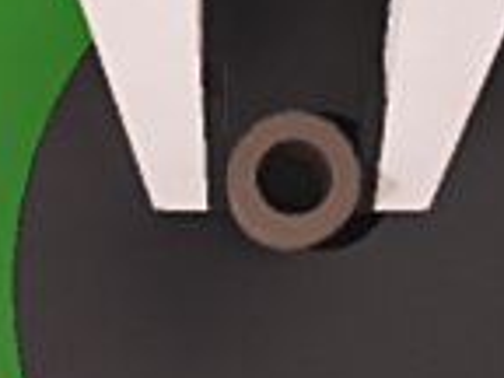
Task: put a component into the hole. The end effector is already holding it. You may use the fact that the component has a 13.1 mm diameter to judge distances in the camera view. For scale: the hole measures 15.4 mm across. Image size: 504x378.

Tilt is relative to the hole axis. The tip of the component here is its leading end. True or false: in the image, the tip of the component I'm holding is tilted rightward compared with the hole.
True

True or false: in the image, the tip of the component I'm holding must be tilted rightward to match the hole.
False

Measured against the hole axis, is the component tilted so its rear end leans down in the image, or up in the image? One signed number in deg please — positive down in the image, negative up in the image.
0

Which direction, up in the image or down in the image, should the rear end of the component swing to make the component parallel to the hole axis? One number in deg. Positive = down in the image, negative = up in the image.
0

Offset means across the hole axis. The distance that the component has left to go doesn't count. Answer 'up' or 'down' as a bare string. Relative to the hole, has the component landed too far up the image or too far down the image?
down

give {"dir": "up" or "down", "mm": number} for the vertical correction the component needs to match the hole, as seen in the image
{"dir": "up", "mm": 1.0}

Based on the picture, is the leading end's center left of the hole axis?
yes
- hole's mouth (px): [323, 181]
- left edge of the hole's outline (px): [253, 181]
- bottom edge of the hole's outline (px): [323, 251]
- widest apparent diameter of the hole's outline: 139 px
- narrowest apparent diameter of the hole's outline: 137 px
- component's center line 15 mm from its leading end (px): [293, 177]
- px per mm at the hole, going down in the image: 9.1

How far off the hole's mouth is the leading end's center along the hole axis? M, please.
Can't tell exactly when looking along the axis: about 0.0000 to 0.0080 m. A look from the side would help.
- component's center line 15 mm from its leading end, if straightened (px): [299, 179]
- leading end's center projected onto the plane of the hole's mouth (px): [286, 190]
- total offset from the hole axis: 0.0041 m
